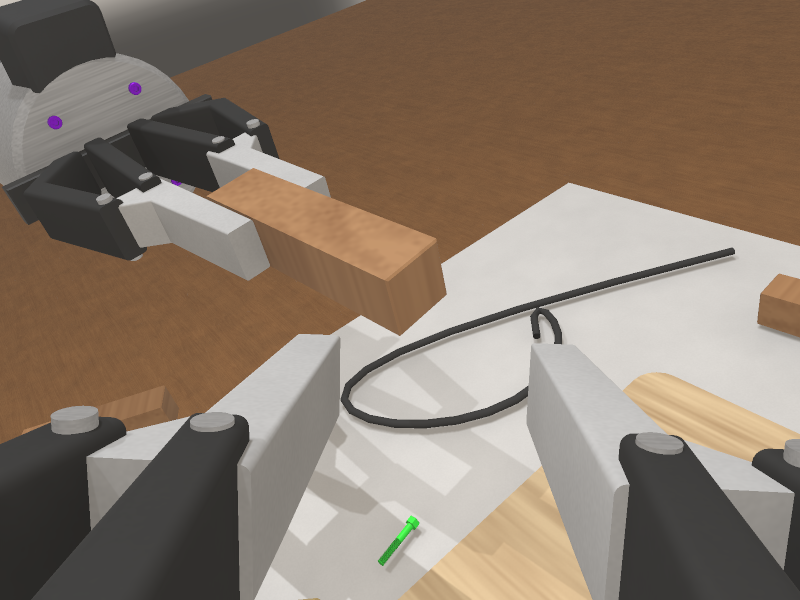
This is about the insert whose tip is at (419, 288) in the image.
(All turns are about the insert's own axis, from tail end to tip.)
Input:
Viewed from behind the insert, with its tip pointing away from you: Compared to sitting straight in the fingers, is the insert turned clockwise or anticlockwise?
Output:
Clockwise
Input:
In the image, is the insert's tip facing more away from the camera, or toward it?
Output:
Toward
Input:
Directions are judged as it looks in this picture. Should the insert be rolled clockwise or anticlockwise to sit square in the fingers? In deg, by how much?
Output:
2° clockwise
